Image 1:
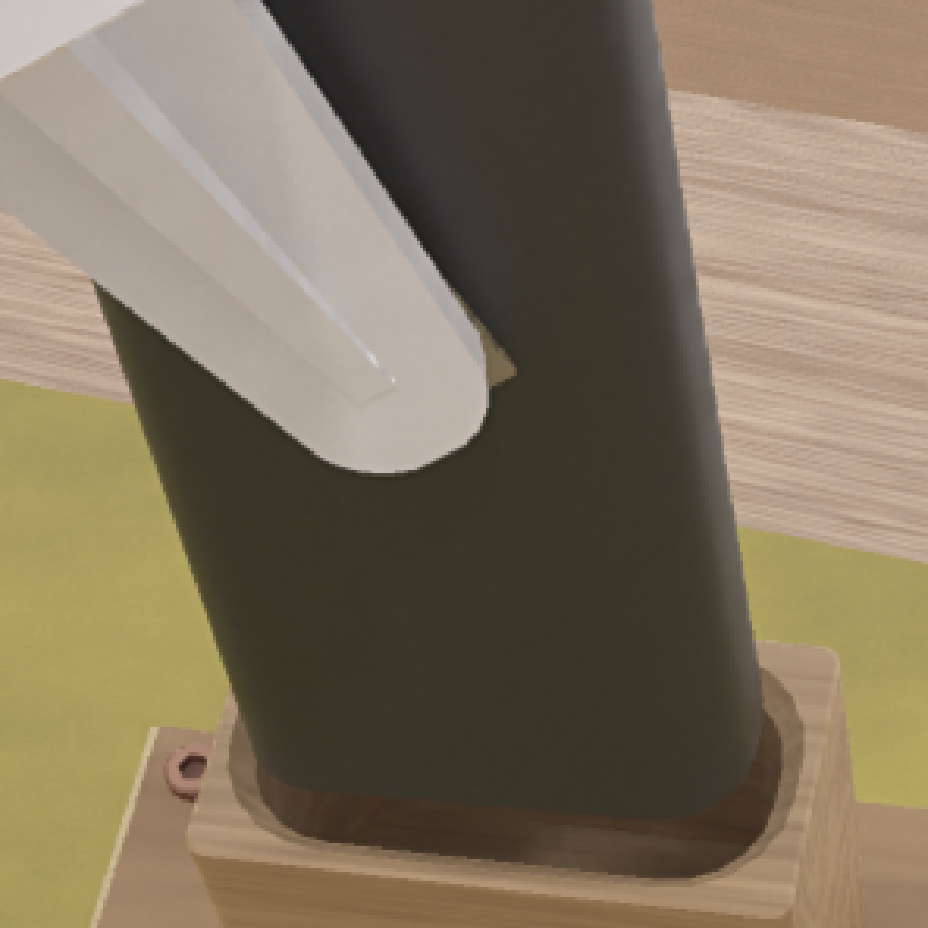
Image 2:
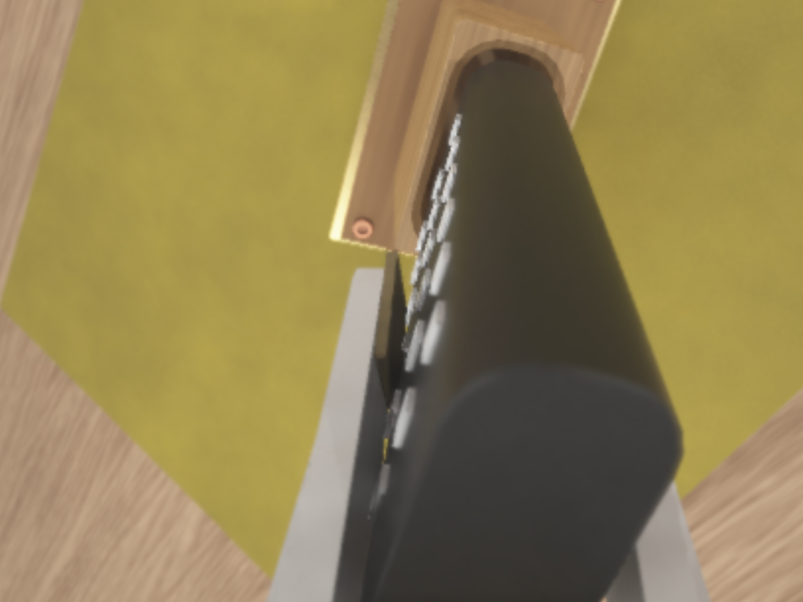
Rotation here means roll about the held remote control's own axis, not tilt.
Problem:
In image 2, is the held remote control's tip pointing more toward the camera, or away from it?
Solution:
away

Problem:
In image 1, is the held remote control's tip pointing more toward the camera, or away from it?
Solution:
away

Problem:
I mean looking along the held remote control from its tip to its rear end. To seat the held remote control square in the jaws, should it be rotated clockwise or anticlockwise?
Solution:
clockwise
